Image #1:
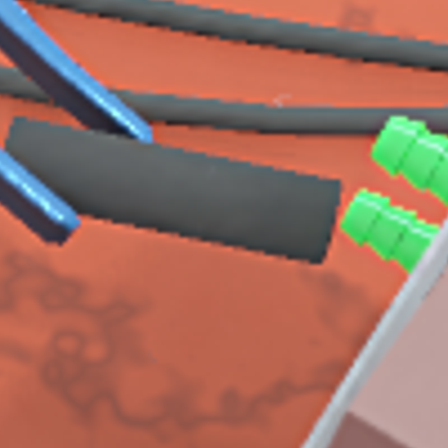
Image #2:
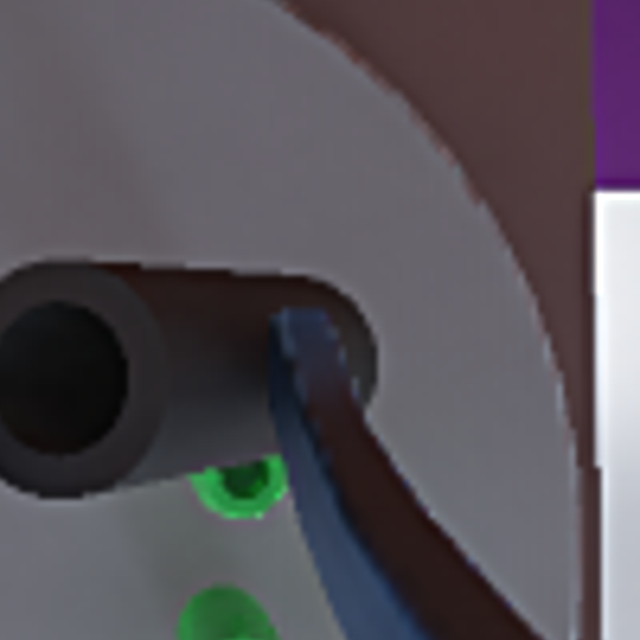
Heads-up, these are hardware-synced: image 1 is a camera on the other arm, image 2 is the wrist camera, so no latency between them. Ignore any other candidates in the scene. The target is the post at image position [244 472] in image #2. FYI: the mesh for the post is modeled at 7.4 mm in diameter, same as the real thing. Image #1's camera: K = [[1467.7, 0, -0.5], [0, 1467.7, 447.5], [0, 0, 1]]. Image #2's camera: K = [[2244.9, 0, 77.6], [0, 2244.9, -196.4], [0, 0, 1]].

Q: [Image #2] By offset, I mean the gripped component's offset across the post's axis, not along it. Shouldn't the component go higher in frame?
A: No
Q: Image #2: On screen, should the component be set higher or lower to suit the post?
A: lower
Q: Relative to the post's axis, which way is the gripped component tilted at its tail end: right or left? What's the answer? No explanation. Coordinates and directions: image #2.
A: Left
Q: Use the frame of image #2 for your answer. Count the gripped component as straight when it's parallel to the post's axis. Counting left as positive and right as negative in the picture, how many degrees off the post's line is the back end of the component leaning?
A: 21.6°
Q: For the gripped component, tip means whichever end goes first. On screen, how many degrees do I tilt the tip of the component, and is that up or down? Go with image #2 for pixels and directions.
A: 3.3°, up
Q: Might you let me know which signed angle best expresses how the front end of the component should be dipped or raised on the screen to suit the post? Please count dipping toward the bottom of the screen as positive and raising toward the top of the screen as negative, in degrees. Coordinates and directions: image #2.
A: -3.3°
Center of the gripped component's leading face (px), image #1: [331, 223]
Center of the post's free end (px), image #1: [351, 209]
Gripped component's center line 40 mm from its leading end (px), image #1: [57, 167]
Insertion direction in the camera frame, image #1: [0.81, 0.53, -0.24]
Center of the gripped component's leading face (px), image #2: [295, 361]
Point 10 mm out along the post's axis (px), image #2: [258, 492]
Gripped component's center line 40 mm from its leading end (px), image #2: [106, 374]
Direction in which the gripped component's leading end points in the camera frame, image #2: [0.35, 0.21, 0.91]
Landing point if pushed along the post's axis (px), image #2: [291, 359]
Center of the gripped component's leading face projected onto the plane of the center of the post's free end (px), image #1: [345, 231]
